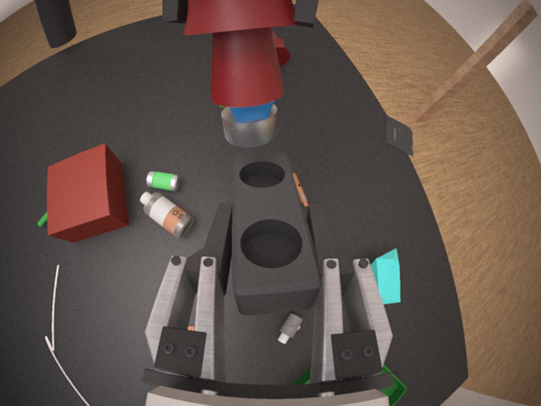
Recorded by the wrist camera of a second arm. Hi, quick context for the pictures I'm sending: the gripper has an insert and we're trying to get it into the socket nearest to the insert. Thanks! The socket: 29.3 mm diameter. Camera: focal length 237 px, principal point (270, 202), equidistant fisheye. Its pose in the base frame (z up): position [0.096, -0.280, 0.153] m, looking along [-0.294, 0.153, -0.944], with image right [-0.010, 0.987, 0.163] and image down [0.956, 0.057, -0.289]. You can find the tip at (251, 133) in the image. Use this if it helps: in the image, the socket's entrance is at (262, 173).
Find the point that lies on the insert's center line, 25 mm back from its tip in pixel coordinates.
(247, 91)
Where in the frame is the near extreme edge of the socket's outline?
(262, 187)
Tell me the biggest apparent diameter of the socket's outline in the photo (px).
46
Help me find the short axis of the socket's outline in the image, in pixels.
26
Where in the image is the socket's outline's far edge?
(261, 161)
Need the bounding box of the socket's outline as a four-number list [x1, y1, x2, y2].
[239, 161, 285, 187]
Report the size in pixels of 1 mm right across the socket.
1.6
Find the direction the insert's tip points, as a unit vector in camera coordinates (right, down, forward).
[0.04, 0.68, 0.74]
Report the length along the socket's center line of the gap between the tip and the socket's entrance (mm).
30.3
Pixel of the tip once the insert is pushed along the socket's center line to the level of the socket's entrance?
(252, 178)
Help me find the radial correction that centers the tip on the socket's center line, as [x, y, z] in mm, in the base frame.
[-4.4, 5.9, -1.7]
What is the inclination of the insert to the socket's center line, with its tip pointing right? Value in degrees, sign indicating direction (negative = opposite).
3
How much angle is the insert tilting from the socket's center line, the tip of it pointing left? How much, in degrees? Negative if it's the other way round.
-3
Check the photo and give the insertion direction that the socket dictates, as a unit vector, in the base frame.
[0.51, 0.13, -0.85]
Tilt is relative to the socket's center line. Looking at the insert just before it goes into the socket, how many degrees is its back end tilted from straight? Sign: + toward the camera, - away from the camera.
+5°
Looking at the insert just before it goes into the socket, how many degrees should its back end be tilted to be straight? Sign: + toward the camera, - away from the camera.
-5°
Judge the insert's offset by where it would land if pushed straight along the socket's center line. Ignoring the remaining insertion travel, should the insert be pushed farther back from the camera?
Yes.
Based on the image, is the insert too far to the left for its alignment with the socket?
Yes
